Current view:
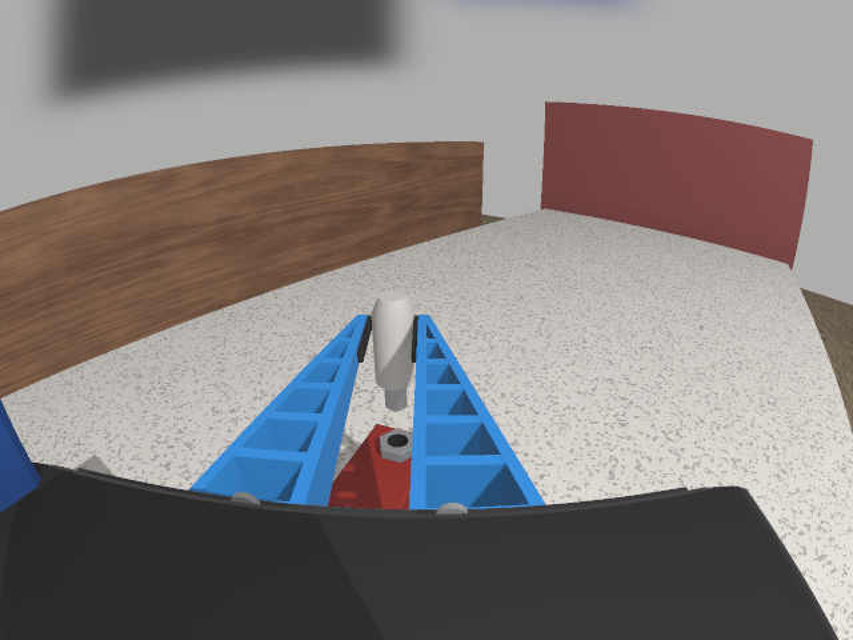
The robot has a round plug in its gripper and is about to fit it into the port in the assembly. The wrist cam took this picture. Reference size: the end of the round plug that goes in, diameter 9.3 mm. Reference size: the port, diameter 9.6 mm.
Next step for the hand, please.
It's lined up and straight, so guide it straight in.

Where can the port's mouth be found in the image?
[397, 440]

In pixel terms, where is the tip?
[396, 406]

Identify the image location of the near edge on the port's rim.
[398, 447]

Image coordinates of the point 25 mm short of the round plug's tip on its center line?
[394, 356]

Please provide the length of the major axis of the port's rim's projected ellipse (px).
21 px

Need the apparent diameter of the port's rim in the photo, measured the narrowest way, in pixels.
14 px

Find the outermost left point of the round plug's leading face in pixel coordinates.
[388, 407]

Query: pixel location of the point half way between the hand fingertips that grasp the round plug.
[393, 319]

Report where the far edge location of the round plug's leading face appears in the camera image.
[396, 402]

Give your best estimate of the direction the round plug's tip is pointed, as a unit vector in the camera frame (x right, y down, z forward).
[0.00, 0.91, 0.42]

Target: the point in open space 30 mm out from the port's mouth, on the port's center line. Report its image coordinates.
[395, 386]

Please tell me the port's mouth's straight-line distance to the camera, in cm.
19.8 cm

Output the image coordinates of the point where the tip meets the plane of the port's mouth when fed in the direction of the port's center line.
[397, 440]

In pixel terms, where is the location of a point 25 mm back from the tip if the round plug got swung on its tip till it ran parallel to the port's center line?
[394, 356]

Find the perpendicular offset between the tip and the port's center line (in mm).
0.1 mm
